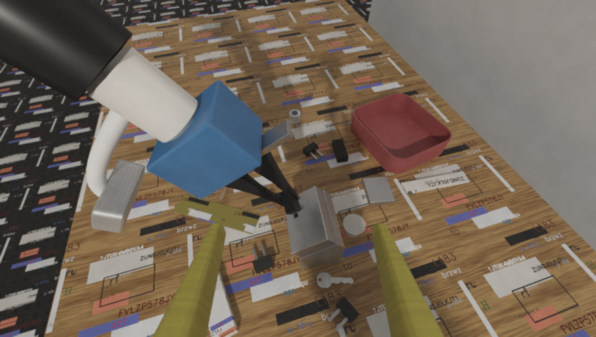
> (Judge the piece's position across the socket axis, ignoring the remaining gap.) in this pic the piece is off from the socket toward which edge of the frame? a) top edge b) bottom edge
a

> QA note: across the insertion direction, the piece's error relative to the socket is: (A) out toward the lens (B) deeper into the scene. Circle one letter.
A

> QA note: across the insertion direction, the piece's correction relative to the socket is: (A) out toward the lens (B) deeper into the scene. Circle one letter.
B

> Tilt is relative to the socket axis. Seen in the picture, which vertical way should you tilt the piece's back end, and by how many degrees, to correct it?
Up, 12°

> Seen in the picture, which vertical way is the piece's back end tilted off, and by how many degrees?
Down, 12°

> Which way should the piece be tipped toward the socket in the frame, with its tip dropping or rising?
dropping

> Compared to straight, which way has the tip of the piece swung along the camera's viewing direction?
Away from the camera

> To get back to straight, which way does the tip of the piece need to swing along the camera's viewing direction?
Toward the camera
